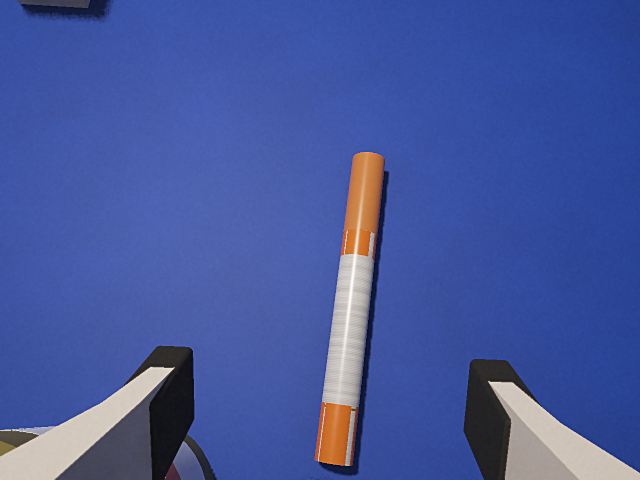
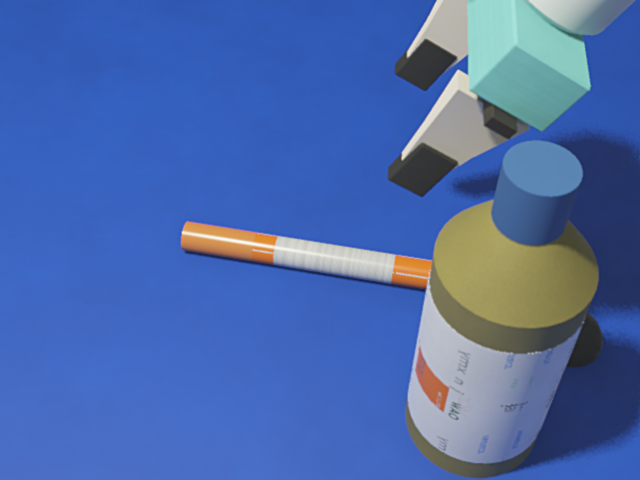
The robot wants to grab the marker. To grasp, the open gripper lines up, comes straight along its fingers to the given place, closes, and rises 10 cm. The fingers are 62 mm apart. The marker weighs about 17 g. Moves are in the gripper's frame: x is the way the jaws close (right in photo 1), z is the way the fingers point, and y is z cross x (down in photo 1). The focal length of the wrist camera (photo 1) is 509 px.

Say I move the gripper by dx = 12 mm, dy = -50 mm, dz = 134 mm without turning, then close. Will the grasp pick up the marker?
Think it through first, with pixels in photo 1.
Open fingertips: [297, 149] and [431, 153]
Their height above the table: 25 mm
Way in: clear.
Between the pads: nothing. They close 5 mm short of it.
Answer: No

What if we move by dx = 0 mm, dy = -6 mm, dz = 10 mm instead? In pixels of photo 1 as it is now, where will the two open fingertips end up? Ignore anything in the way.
[204, 341] and [458, 352]

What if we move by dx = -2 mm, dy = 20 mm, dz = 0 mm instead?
[190, 463] and [451, 475]
